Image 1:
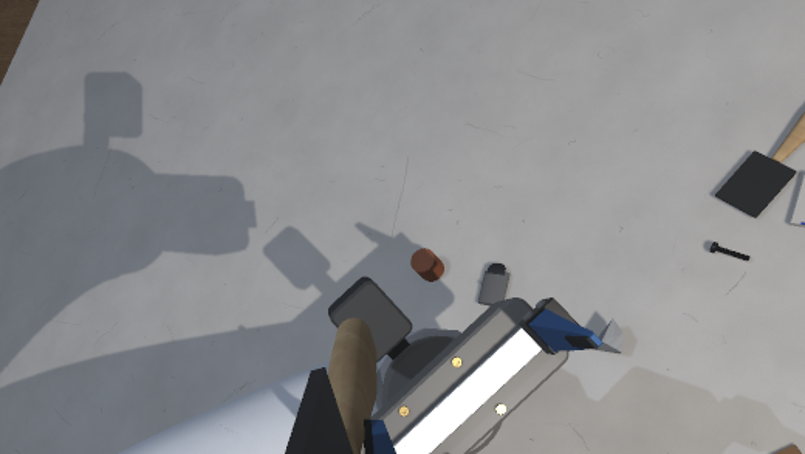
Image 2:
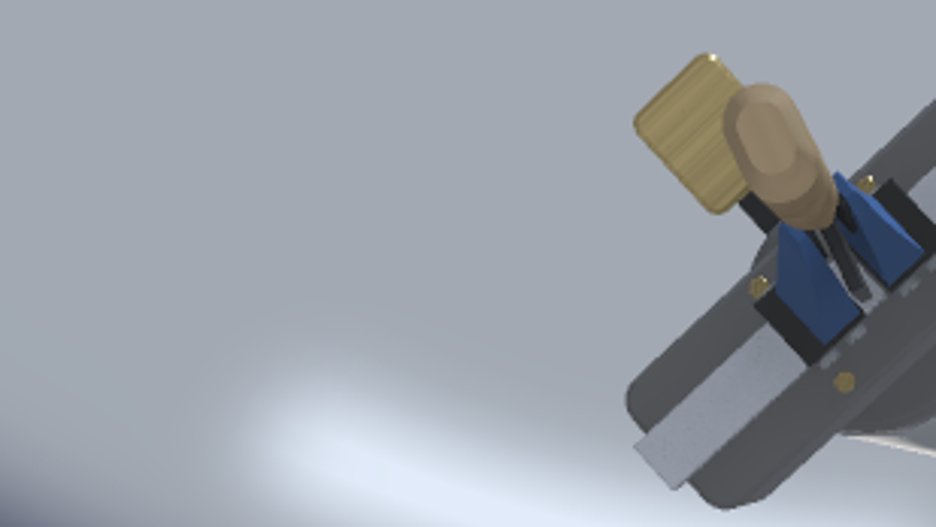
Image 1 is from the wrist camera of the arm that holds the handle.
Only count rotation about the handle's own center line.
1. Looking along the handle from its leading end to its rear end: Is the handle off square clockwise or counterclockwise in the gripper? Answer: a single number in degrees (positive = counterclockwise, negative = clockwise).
-17
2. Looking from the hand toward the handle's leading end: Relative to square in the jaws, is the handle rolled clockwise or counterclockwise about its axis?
counterclockwise
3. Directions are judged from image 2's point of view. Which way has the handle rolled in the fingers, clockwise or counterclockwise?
clockwise
